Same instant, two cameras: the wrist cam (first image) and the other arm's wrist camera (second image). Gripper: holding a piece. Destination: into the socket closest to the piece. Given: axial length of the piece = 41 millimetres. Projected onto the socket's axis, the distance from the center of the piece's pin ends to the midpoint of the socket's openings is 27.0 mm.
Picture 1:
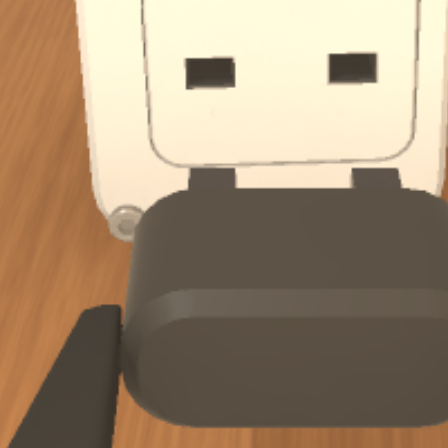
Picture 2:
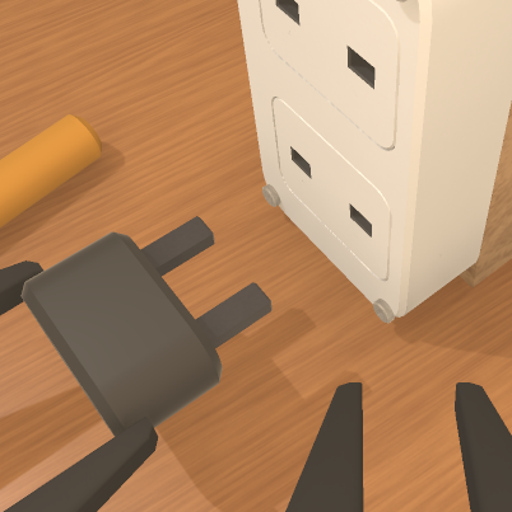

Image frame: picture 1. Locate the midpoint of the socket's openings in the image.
[281, 70]
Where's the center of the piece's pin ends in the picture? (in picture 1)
[293, 178]
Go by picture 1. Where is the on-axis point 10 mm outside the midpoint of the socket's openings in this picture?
[284, 101]
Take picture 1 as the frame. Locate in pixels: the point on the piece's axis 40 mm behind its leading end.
[309, 368]
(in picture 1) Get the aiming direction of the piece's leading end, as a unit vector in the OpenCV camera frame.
[0.00, -0.45, 0.90]
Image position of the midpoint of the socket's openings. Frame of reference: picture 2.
[330, 190]
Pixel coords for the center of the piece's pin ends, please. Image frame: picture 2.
[235, 261]
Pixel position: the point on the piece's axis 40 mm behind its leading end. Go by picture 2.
[71, 364]
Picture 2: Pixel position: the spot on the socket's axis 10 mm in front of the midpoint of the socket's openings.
[295, 213]
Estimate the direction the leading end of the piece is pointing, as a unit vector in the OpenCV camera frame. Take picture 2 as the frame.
[0.78, -0.51, 0.36]
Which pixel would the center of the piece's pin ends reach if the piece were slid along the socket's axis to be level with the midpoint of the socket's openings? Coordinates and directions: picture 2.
[331, 199]
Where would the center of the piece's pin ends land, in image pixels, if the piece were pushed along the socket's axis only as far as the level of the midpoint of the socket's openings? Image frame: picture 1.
[283, 87]
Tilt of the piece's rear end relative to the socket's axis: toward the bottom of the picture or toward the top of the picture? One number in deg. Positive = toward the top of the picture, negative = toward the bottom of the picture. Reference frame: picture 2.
1
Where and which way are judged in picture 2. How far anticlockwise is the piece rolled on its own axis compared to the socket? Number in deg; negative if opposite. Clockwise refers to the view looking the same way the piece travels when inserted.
-2
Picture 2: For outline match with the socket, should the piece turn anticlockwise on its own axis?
yes
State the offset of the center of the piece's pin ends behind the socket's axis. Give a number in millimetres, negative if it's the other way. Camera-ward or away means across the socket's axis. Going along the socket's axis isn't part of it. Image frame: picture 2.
2.4
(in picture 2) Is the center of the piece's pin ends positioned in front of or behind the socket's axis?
behind
